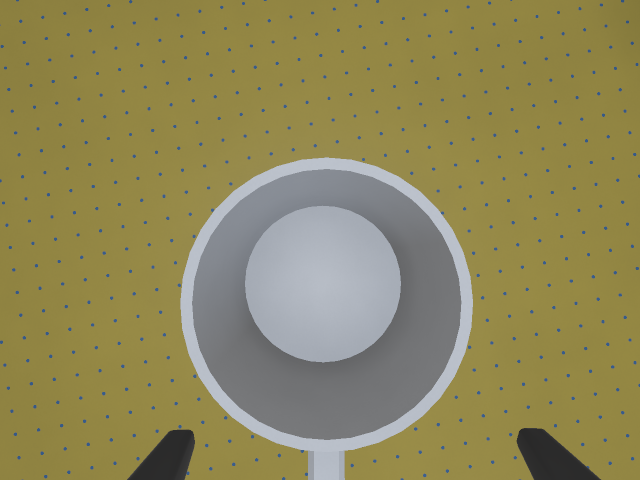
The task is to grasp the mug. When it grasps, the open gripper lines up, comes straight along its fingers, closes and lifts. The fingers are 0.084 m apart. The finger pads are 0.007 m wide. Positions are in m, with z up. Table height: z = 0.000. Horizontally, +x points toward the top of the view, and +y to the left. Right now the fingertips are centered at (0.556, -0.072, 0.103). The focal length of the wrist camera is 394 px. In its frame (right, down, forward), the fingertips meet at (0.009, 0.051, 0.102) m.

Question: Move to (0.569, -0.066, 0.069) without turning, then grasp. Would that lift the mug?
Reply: Yes

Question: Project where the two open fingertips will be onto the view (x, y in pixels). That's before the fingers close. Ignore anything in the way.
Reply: (206, 352) and (447, 351)

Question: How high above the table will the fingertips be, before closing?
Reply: 0.069 m

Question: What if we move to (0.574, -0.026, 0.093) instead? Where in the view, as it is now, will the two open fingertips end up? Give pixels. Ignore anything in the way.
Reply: (43, 355) and (335, 354)

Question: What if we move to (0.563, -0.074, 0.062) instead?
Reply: (233, 364) and (462, 363)

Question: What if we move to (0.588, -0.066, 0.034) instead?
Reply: (228, 291) and (420, 290)

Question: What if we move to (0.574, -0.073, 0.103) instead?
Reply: (197, 365) and (518, 363)

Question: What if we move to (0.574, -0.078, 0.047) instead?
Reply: (252, 327) and (459, 327)

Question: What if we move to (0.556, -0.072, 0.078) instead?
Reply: (219, 401) and (477, 400)
